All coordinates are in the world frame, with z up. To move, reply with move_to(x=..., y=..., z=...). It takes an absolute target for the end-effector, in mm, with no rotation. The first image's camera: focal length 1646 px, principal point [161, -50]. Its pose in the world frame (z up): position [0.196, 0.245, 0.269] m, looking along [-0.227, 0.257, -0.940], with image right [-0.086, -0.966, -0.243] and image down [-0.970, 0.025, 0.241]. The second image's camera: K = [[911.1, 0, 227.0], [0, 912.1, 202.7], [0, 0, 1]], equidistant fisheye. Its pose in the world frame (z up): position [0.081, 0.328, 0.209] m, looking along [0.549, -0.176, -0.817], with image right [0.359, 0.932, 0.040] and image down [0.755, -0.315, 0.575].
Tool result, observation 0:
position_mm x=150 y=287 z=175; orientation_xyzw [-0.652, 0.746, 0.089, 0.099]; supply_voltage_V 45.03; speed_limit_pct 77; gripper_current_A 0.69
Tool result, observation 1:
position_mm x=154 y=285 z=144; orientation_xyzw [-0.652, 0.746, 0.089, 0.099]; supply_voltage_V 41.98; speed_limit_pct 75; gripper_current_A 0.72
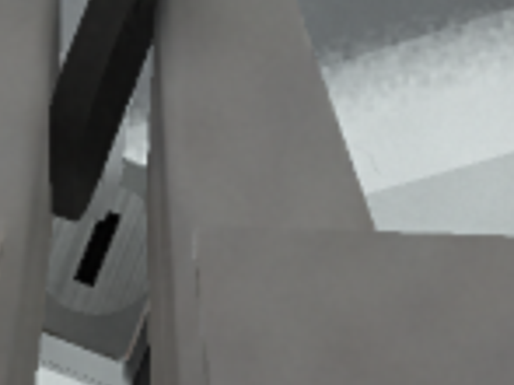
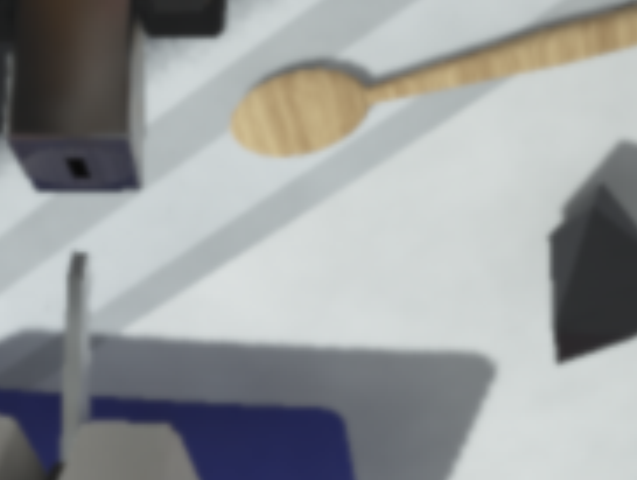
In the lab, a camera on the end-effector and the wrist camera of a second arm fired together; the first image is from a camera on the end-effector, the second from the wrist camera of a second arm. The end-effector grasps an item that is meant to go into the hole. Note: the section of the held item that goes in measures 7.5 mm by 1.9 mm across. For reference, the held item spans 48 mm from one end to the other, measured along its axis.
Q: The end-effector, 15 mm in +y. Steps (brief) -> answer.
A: Now at x=154 y=285 z=144
Move by x=0 y=15 z=0
x: 154 + 0 = 154
y: 285 + 15 = 300
z: 144 + 0 = 144
Final answer: move_to(x=154, y=300, z=144)

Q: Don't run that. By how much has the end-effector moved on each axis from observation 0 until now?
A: x=4 y=-2 z=-31

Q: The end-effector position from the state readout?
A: x=154 y=285 z=144
